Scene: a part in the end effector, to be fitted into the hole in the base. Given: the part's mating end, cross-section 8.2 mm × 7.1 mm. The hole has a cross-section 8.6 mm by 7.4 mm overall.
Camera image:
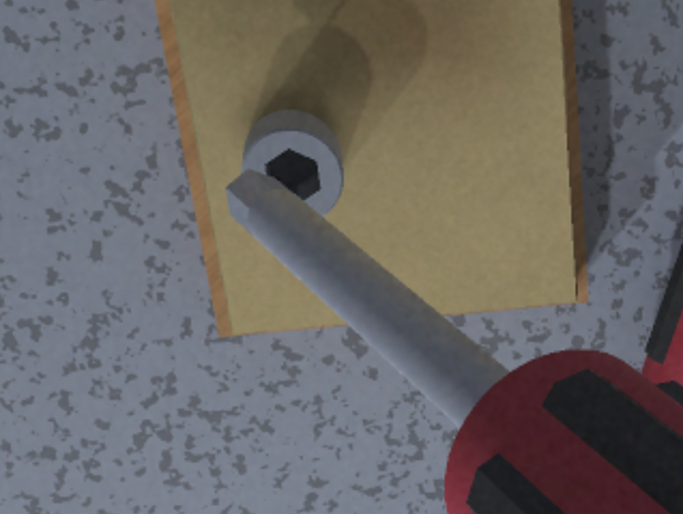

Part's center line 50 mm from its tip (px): (400, 325)
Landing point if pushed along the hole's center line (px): (253, 178)

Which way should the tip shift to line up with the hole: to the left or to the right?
Right

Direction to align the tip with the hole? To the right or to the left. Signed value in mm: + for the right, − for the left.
5.5
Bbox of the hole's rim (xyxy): [265, 150, 320, 203]

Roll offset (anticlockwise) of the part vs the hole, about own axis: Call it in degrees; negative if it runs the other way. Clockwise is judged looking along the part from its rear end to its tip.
-0.1
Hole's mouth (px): (293, 177)
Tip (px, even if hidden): (251, 195)

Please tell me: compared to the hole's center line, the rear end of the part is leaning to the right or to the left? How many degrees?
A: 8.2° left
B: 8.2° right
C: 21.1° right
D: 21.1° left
C
